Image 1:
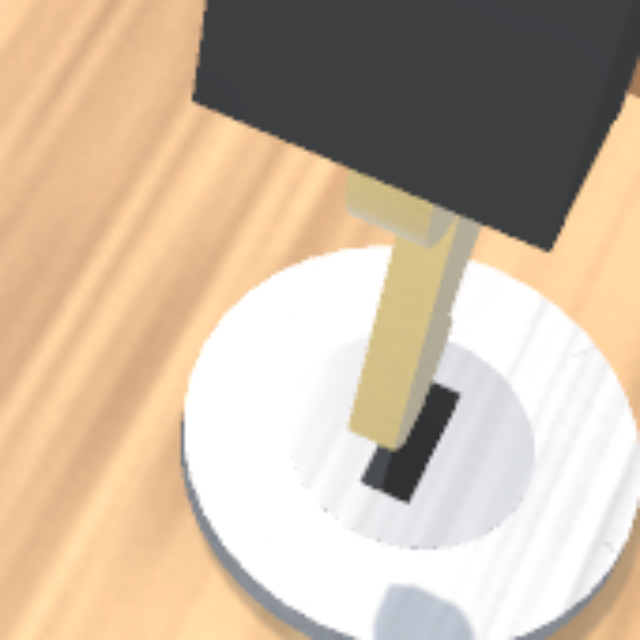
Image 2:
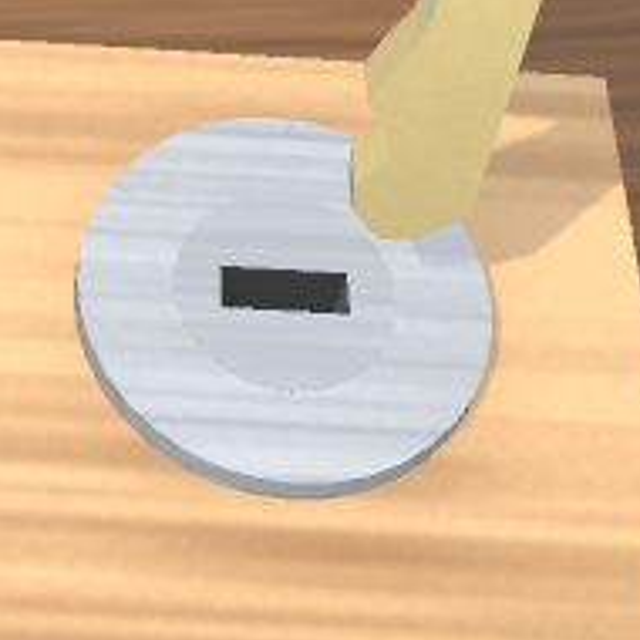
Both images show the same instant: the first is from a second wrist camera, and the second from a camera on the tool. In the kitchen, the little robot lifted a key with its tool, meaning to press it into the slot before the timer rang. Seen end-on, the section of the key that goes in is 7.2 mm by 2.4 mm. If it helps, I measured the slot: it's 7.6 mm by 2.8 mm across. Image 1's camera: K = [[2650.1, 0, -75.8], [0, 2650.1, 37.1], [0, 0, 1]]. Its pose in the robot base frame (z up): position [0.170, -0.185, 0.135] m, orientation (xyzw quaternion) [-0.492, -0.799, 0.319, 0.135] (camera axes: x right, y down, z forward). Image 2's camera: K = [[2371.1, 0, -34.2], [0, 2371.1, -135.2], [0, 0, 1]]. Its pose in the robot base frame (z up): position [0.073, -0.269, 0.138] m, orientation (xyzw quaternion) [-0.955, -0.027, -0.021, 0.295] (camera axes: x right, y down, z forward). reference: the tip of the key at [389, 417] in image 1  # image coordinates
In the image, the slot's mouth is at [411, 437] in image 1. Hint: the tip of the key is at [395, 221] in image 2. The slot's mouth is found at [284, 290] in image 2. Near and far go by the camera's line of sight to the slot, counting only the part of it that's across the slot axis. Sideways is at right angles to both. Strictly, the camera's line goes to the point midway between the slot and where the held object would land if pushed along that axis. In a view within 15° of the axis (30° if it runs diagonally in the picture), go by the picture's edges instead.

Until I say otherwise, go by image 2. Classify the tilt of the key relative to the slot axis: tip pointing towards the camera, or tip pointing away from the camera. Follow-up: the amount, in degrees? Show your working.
If it were straight, the key would be seen about 34° from end-on
It's seen about 33° from end-on
Its tail end leans 34 - 33 = 1° towards the camera, so its tip points away from the camera
Answer: away, 1°
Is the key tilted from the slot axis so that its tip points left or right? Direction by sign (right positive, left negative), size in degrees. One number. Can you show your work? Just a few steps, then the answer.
Tip at [395, 221]
10 mm back along its center line: [423, 121]
If it were straight, that would be at [432, 120]
The difference has a component of 8.4 px left
At about 19.41 px/mm, that's 8.4 / 19.41 = 0.4 mm
Its tail end leans asin(0.4 / 10) = 2° that way, so its tip points right
Answer: 2
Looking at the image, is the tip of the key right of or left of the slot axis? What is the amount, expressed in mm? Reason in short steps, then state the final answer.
Tip at [395, 221], slot at [284, 290]
Gap along the axis ≈ 9.1 mm
Pushed straight in, it lands at [364, 303]
Its miss has a component of 80.0 px right
Scale that way ≈ 17.31 px/mm
Offset = 80.0 / 17.31 = 4.6 mm
Answer: right, 4.6 mm
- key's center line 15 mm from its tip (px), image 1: [436, 244]
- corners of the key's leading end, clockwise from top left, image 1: [375, 391], [420, 411], [403, 444], [358, 423]
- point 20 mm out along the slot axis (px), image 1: [469, 235]
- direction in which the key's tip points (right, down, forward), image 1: [-0.01, 0.64, 0.77]
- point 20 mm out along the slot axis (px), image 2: [346, 96]
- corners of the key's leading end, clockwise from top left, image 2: [374, 202], [412, 203], [416, 240], [377, 239]
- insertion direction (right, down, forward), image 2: [-0.06, 0.65, 0.76]
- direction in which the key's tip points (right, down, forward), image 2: [-0.01, 0.64, 0.77]
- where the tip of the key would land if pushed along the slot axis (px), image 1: [366, 502]
